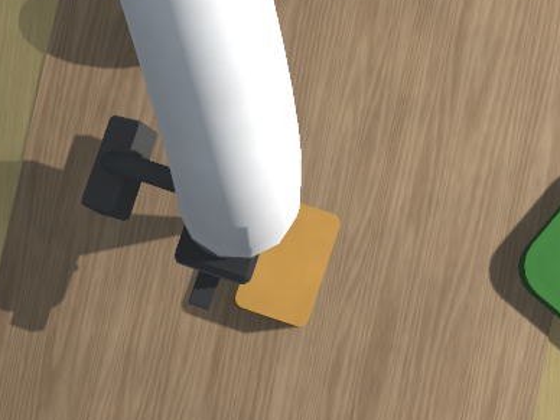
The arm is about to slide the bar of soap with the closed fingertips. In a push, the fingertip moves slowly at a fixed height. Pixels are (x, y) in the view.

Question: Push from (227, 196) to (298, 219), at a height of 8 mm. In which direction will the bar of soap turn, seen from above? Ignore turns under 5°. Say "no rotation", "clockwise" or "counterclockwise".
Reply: clockwise
